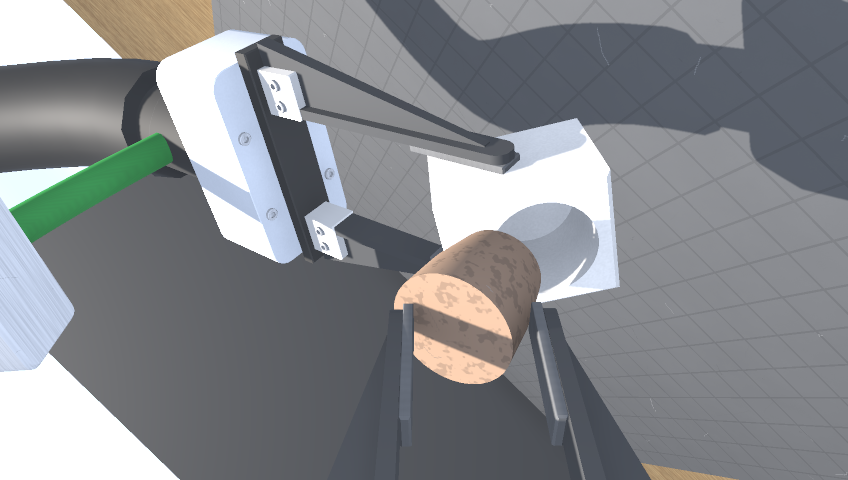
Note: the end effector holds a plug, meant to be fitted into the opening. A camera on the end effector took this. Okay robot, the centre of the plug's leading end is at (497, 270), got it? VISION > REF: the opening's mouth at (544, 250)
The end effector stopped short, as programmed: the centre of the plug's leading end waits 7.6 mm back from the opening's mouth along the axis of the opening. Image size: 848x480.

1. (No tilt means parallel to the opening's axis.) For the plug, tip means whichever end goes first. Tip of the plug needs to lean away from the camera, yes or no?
No

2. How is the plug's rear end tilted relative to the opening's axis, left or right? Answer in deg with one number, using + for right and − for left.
-29
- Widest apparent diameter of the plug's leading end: 91 px
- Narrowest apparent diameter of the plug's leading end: 70 px
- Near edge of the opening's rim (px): (532, 205)
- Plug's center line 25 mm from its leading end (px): (457, 322)
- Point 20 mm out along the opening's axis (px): (560, 293)
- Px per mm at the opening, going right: 3.6
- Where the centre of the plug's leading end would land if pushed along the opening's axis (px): (494, 254)
